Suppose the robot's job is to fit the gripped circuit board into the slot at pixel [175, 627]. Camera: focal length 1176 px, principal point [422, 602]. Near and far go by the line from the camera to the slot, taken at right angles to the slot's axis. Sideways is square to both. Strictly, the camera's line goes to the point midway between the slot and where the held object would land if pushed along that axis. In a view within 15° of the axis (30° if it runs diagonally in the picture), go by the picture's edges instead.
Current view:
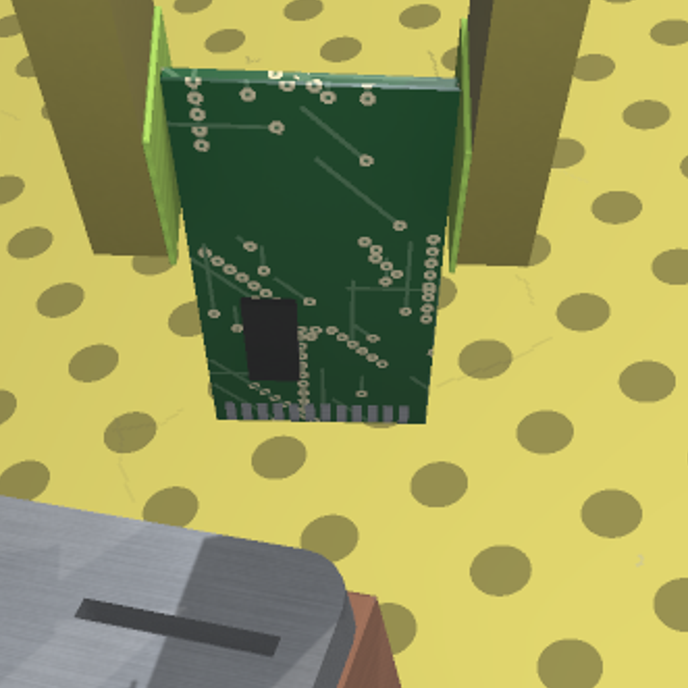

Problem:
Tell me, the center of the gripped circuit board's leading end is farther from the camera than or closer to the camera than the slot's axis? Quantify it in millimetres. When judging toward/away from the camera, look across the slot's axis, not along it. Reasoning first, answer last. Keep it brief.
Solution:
Tip at [321, 417], slot at [175, 627]
Gap along the axis ≈ 12.5 mm
Pushed straight in, it lands at [338, 478]
Its miss has a component of 79.5 px farther from the camera
Scale that way ≈ 5.87 px/mm
Offset = 79.5 / 5.87 = 13.5 mm
So: Farther, 13.5 mm
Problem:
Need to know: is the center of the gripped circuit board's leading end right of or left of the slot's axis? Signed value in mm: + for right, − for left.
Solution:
27.6
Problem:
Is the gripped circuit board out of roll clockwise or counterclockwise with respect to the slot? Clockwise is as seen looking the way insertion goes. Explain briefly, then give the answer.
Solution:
Across its tip, its midline runs from [217, 415] to [425, 419]
Matched to the slot, that would run from [223, 390] to [421, 445]
So it's rolled about 17° counterclockwise
So: Counterclockwise
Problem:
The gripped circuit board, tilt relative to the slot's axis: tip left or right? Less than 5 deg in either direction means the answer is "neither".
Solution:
Left
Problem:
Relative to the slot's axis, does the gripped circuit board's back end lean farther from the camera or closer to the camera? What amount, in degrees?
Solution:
Closer, 10 deg
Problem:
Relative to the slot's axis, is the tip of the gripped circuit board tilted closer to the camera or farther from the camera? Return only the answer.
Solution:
Farther
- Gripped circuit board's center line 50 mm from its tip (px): [312, 99]
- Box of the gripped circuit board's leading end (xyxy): [216, 410, 425, 424]
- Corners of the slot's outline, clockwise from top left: [83, 597], [281, 636], [272, 657], [73, 617]
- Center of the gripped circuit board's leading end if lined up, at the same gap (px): [145, 573]
